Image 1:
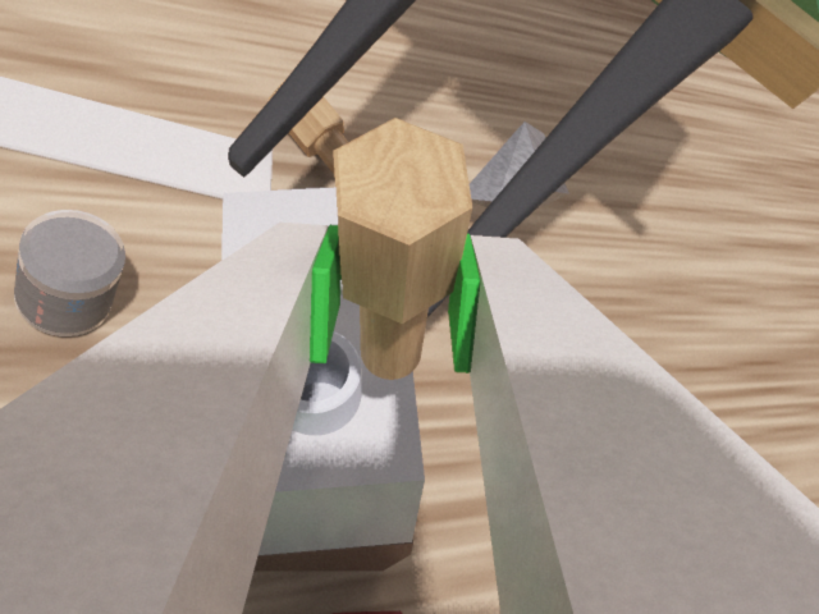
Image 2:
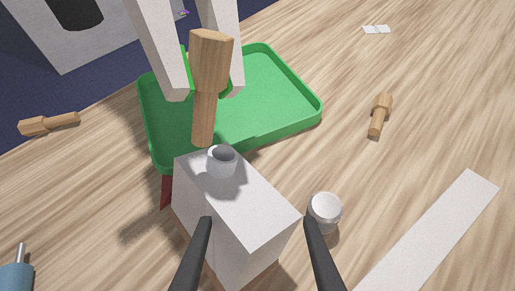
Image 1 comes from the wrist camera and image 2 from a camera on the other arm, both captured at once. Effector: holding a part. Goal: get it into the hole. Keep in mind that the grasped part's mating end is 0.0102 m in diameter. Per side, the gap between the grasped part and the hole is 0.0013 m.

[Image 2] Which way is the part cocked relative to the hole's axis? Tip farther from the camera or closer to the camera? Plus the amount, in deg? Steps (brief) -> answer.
Tip at x=201, y=141
50 mm back along its center line: x=212, y=34
If it were straight, that would be at x=216, y=37
The difference has a component of 2.3 px farther from the camera
At about 0.72 px/mm, that's 2.3 / 0.72 = 3.2 mm
Its tail end leans asin(3.2 / 50) = 4° that way, so its tip points closer to the camera
Answer: closer, 4 degrees
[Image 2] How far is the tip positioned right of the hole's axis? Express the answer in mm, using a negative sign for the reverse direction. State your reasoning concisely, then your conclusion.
Tip at x=201, y=141, hole at x=223, y=153
Gap along the axis ≈ 10.4 mm
Pushed straight in, it lands at x=199, y=157
Its miss has a component of 22.9 px left
Scale that way ≈ 1.91 px/mm
Offset = 22.9 / 1.91 = 12.0 mm
Answer: -12.0
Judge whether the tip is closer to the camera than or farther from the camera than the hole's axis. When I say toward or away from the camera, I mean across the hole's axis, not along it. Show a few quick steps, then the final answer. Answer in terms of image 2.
Image 2: tip at x=201, y=141, hole at x=223, y=153
Image 1: tip at x=391, y=351, hole at x=313, y=368
Let g be the gap along the axis, d the offset away from image 2's camera, and s the offset to the right in image 2
s ≈ -12.0 mm
In image 2 it looks 3.6 mm out along the axis: 0.77 g + 0.63 d + 0.04 s = 3.6
In image 1 it looks 1.3 mm out along the axis: 0.44 g - 0.65 d + 0.62 s = 1.3
Solving: g = 10.5 mm, d = -6.3 mm
Answer: closer
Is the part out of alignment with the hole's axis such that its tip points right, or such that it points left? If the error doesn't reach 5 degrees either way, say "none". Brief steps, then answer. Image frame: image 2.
Tip at x=201, y=141
50 mm back along its center line: x=212, y=34
If it were straight, that would be at x=216, y=37
The difference has a component of 5.0 px left
At about 2.72 px/mm, that's 5.0 / 2.72 = 1.8 mm
Its tail end leans asin(1.8 / 50) = 2° that way, so its tip points right
Answer: none
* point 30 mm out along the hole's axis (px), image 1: x=303, y=278
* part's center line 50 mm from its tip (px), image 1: x=402, y=176
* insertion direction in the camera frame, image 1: [-0.05, 0.50, 0.86]
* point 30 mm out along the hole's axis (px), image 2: x=233, y=106
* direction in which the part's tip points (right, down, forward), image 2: [-0.21, 0.82, 0.54]
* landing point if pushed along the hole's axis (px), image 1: x=389, y=377
